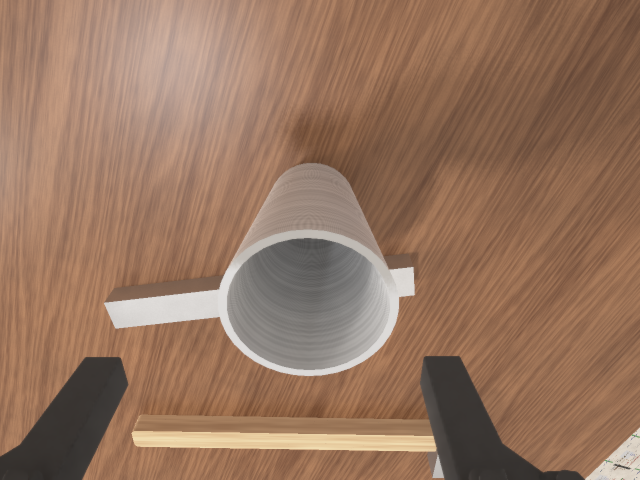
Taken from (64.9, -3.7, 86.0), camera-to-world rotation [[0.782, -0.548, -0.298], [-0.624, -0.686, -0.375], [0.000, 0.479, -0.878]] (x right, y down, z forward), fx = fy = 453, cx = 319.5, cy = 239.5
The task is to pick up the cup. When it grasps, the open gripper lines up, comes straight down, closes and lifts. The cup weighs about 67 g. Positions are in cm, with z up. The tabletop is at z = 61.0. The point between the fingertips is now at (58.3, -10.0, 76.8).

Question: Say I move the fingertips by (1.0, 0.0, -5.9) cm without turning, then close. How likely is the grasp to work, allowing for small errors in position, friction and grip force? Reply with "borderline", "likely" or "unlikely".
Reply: borderline
